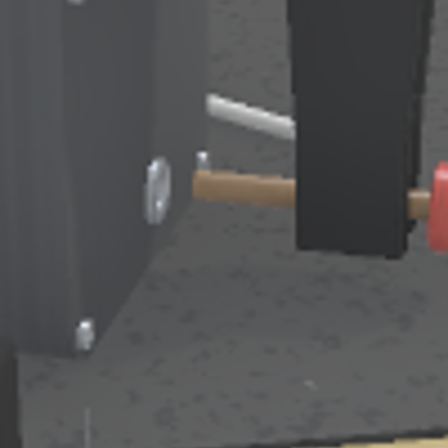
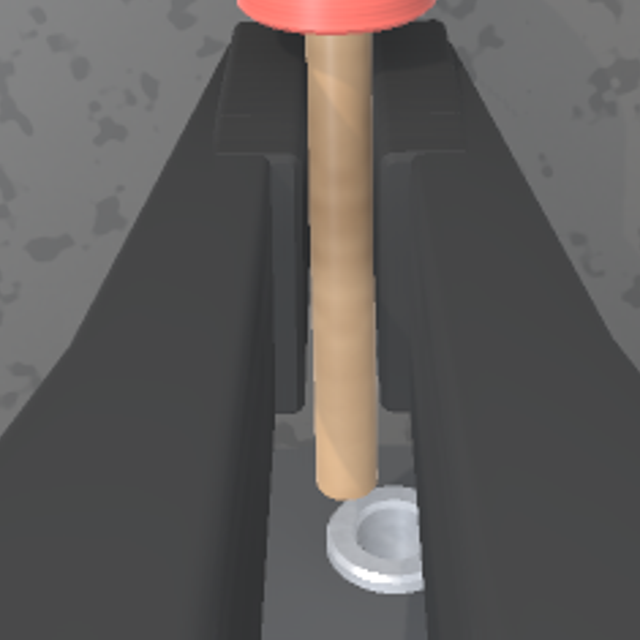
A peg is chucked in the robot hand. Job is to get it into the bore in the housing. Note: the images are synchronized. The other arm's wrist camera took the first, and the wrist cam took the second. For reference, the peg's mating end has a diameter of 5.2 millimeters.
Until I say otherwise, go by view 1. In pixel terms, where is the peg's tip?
(196, 184)
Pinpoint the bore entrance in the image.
(161, 192)
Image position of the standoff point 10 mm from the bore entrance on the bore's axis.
(217, 197)
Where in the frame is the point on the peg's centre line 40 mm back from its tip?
(421, 206)
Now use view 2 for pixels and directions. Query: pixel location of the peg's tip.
(347, 479)
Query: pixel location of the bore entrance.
(393, 529)
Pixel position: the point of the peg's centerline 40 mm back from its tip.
(338, 28)
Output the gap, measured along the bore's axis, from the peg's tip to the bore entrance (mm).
5.1 mm
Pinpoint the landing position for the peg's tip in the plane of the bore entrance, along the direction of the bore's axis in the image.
(347, 532)
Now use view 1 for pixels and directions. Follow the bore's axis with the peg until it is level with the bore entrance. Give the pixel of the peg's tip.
(167, 182)
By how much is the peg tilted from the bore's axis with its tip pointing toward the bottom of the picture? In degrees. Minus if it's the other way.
0
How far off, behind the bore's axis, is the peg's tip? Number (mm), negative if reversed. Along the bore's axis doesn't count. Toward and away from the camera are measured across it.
3.5
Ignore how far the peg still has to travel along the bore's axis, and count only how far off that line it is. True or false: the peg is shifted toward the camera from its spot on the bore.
False
